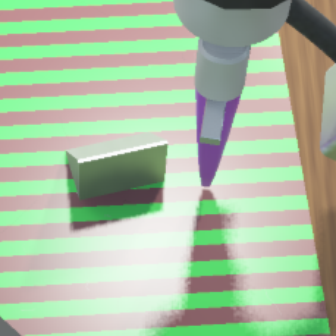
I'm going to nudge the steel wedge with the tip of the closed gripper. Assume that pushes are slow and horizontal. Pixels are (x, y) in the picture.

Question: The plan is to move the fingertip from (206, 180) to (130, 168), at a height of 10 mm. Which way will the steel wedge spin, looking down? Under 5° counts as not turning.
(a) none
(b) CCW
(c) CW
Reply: a
